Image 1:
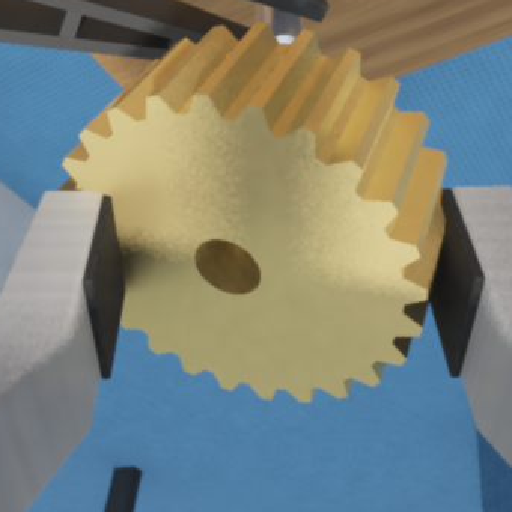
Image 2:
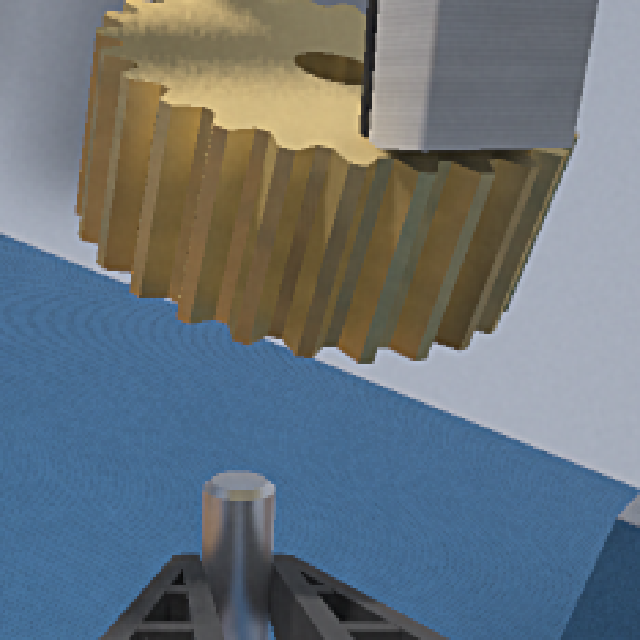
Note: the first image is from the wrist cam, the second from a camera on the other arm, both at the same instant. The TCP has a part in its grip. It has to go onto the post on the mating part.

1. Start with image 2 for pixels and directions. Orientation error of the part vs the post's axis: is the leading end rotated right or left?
Left
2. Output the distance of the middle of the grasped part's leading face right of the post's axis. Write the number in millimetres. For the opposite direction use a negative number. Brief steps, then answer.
Leading end at (292, 241), post at (239, 480)
Gap along the axis ≈ 32.9 mm
Pushed straight on, it lands at (282, 480)
Its miss has a component of 42.5 px right
Scale that way ≈ 7.11 px/mm
Offset = 42.5 / 7.11 = 6.0 mm
Answer: 6.0
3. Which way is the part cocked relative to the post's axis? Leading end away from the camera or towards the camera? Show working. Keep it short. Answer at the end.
If it were straight, the part would be seen about 83° from end-on
It's seen about 65° from end-on
Its tail end leans 83 - 65 = 18° towards the camera, so its leading end points away from the camera
Answer: Away
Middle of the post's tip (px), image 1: (283, 61)
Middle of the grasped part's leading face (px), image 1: (276, 182)
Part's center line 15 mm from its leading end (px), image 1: (245, 236)
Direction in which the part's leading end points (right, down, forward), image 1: [0.38, -0.57, 0.73]
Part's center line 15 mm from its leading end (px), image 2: (321, 129)
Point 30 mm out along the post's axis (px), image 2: (246, 264)
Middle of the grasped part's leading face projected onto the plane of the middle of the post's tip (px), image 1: (270, 85)
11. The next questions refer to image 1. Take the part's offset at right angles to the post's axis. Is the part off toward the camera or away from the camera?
away from the camera
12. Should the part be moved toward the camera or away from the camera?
toward the camera
